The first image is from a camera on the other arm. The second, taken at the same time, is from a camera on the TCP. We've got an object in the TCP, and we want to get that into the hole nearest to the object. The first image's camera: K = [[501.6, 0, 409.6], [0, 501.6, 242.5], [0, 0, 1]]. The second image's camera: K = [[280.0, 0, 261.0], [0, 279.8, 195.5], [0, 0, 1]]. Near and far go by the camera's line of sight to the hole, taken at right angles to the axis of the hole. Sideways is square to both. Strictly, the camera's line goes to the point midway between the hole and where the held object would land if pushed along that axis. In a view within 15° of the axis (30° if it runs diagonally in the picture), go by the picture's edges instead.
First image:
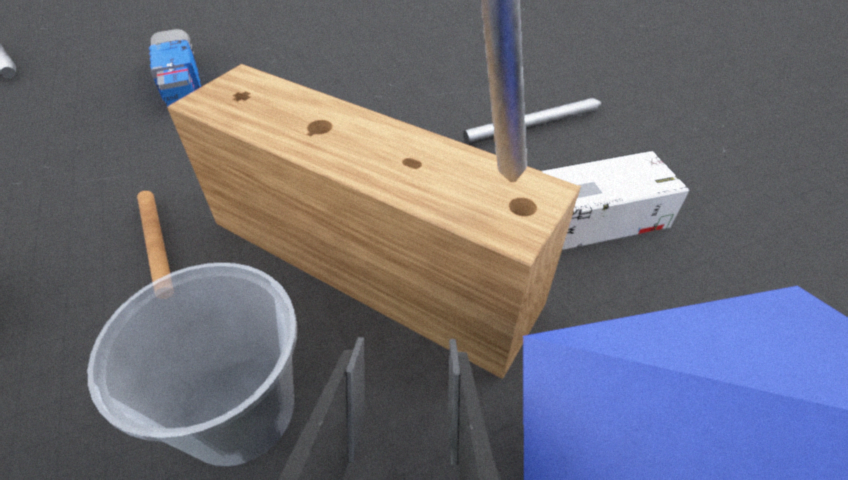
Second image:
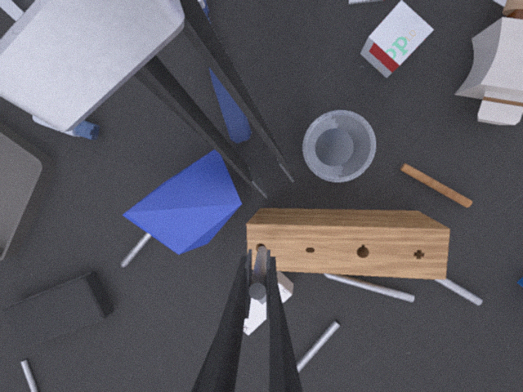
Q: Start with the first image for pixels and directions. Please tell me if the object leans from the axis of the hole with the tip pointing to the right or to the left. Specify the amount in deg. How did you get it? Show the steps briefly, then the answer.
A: Tip at (513, 179)
30 mm back along its center line: (503, 51)
If it were straight, that would be at (536, 45)
The difference has a component of 30.4 px to the left
At about 5.88 px/mm, that's 30.4 / 5.88 = 5.2 mm
Its back end leans asin(5.2 / 30) = 10° that way, so its tip points to the right
=> Right, 10°
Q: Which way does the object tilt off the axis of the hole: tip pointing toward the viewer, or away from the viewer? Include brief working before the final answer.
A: If it were straight, the object would be seen about 51° from end-on
It's seen about 47° from end-on
Its back end leans 51 - 47 = 4° toward the viewer, so its tip points away from the viewer
=> Away
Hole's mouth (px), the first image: (522, 206)
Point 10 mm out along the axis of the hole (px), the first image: (529, 172)
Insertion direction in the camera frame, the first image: [0.02, 0.68, 0.73]
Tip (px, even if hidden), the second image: (262, 250)
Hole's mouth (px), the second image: (260, 248)
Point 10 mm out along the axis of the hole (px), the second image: (257, 253)
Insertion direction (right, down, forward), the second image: [0.17, -0.16, 0.97]
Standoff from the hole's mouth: 8.1 mm
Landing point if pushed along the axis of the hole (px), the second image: (265, 245)
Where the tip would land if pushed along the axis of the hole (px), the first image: (508, 206)
